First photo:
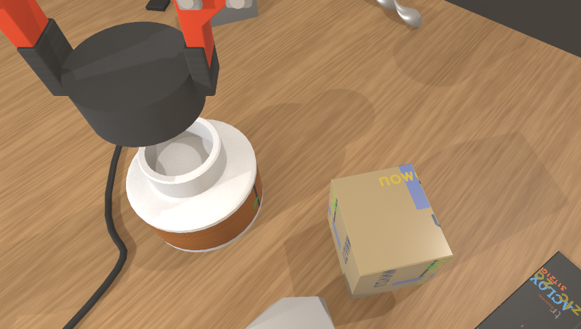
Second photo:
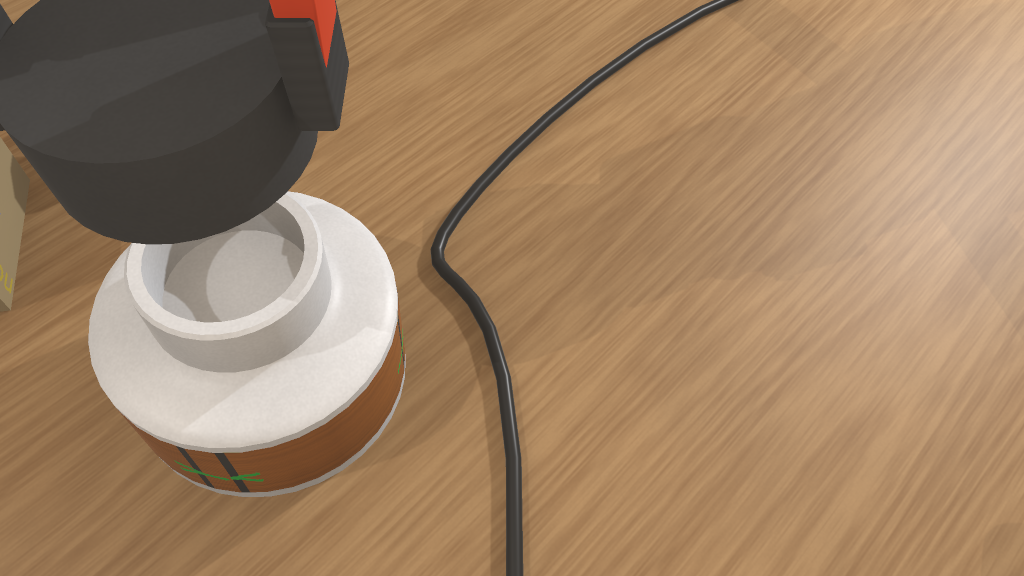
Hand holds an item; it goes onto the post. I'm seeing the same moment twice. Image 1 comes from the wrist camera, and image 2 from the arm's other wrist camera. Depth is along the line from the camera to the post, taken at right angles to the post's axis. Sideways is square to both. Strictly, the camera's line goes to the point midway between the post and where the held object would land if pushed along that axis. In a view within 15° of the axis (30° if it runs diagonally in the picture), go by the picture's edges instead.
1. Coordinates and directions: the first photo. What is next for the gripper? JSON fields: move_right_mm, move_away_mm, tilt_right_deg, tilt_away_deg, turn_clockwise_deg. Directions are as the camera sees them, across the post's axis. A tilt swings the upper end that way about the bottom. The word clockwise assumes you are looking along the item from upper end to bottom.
{"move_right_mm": 2.2, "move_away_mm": 0.2, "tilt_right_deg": -2, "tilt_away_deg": 1, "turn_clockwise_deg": 0}
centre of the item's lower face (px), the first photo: [148, 100]
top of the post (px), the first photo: [179, 146]
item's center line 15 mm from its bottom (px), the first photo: [135, 75]
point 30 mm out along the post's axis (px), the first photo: [158, 108]
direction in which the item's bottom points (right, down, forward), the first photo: [0.00, 0.54, 0.84]
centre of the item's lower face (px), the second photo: [186, 138]
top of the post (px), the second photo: [223, 253]
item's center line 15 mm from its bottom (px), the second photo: [157, 79]
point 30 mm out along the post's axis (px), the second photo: [185, 166]
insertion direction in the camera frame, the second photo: [-0.05, 0.54, 0.84]
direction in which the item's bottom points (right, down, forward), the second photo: [0.00, 0.54, 0.84]
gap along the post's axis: 36.6 mm
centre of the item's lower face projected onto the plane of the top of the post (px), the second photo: [232, 249]
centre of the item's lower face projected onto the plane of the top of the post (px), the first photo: [175, 148]

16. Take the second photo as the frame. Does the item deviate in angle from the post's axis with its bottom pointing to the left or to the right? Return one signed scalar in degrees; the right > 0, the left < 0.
3

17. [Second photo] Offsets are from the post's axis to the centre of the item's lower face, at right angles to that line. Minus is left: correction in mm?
-2.1 mm

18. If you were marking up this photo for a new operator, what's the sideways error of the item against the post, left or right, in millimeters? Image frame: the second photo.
Right, 2.1 mm
